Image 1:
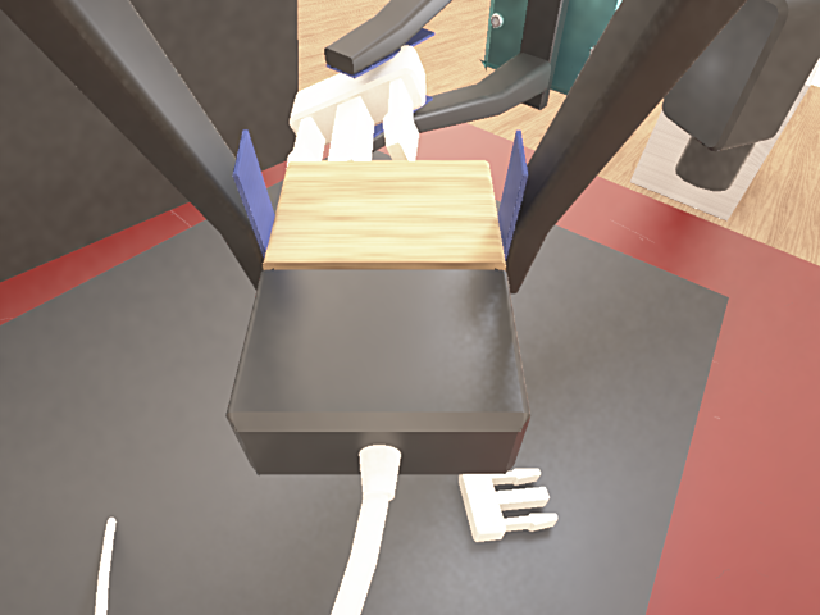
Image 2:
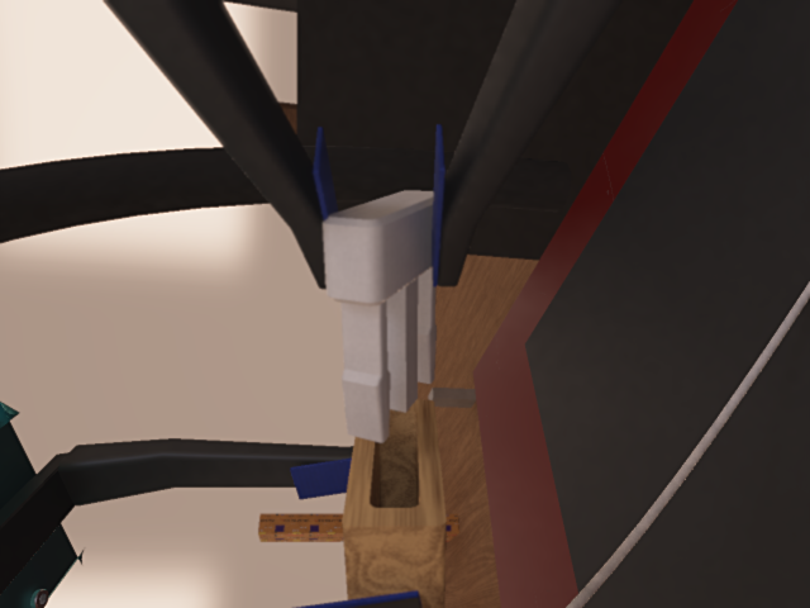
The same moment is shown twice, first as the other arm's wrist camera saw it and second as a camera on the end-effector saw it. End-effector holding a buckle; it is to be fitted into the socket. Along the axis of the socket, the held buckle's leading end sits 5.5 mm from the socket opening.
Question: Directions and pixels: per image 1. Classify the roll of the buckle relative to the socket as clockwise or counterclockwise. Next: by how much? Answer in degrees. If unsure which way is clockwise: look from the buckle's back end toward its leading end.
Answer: 23° clockwise
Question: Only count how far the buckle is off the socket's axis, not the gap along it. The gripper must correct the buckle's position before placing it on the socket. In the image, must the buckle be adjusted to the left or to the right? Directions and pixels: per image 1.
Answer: To the right
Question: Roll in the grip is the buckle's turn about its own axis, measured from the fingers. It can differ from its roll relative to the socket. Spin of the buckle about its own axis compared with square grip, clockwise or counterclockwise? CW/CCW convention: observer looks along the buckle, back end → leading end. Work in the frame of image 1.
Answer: clockwise
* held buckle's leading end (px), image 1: (348, 178)
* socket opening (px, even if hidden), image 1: (389, 195)
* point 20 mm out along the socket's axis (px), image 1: (391, 142)
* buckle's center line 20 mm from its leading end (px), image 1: (354, 129)
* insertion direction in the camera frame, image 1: [0.00, 0.76, -0.65]
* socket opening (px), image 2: (396, 451)
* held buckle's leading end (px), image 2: (394, 403)
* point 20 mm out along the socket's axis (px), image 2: (393, 360)
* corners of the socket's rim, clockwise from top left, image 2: (377, 409), (416, 409), (420, 507), (368, 508)
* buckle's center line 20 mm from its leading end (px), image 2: (393, 314)
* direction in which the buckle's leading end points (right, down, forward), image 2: [0.01, 0.94, 0.34]
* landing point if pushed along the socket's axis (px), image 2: (395, 426)
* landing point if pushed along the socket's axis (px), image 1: (346, 194)
